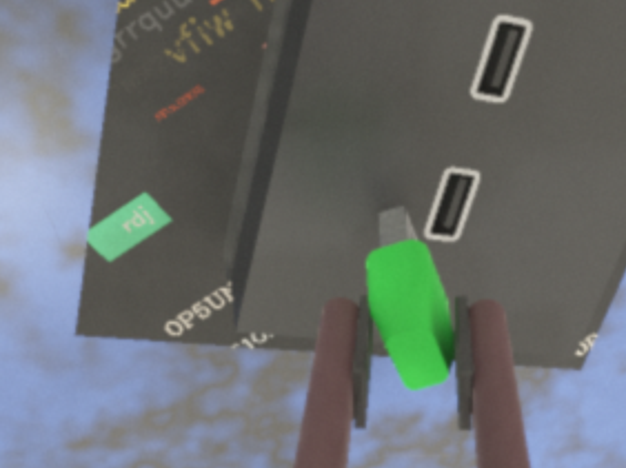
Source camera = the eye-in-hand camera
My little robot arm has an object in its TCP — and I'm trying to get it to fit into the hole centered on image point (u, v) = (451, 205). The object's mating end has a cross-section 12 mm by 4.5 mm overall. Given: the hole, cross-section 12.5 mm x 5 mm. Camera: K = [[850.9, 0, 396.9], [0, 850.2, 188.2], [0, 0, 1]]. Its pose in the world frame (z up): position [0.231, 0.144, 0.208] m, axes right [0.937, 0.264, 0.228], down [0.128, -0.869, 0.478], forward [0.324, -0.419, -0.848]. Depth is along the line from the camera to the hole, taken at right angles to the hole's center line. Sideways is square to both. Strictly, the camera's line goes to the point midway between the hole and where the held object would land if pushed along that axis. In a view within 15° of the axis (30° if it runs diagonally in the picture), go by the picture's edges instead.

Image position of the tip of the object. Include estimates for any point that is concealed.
(402, 237)

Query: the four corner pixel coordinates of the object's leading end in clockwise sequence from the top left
(377, 212), (404, 204), (425, 260), (400, 268)

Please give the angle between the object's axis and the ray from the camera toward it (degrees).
35

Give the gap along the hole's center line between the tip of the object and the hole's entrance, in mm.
6.0

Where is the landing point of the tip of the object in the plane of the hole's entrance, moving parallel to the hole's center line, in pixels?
(394, 218)

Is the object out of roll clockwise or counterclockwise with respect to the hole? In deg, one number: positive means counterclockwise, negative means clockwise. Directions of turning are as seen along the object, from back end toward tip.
34

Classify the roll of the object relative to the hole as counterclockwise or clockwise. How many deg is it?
34° counterclockwise

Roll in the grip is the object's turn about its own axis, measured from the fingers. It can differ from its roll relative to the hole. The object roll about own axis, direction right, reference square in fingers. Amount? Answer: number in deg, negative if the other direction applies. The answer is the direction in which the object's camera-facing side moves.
-18

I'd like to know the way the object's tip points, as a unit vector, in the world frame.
[0.14, 0.09, -0.99]

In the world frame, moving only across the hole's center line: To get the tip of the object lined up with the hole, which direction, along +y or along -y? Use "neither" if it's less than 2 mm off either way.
+y

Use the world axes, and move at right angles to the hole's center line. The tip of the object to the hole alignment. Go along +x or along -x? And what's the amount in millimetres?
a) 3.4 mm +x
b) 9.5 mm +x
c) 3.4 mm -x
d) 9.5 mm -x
b

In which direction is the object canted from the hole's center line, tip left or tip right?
right

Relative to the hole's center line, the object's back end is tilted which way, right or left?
left

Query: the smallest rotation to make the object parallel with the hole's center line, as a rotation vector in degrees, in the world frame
[-5, 8, 0]
